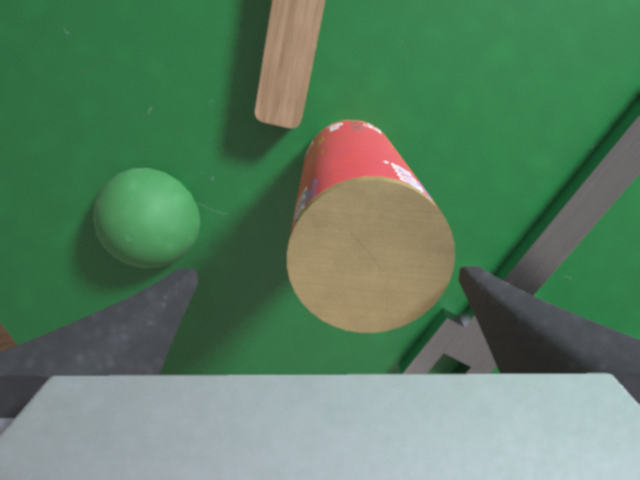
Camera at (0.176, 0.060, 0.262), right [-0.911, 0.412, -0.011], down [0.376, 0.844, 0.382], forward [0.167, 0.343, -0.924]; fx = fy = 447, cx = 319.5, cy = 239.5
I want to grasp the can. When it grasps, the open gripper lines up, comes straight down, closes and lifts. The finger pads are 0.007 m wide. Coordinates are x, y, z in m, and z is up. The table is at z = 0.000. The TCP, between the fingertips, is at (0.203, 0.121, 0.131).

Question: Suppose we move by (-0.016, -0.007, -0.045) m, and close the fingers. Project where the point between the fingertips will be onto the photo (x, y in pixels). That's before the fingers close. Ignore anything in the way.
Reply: (356, 198)

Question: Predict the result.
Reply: It's held firmly, and lifts cleanly.

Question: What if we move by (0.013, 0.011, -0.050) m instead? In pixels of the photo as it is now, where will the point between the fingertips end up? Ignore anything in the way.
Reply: (310, 256)

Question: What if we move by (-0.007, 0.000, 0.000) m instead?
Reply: (346, 267)
